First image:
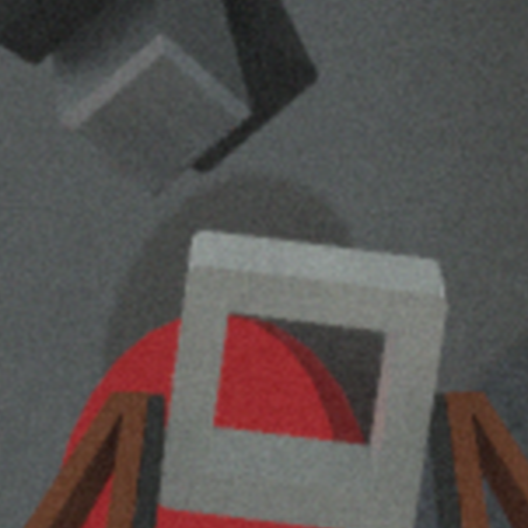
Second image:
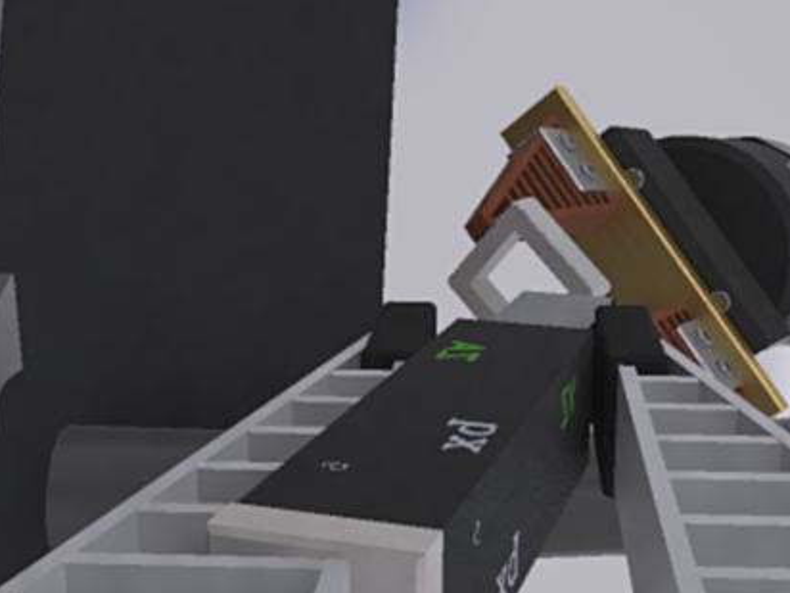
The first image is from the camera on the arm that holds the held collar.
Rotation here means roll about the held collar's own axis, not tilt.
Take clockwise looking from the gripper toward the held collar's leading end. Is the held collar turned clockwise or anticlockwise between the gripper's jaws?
Clockwise
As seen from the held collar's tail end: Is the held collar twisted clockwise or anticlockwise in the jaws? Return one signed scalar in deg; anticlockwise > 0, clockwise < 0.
-7.7
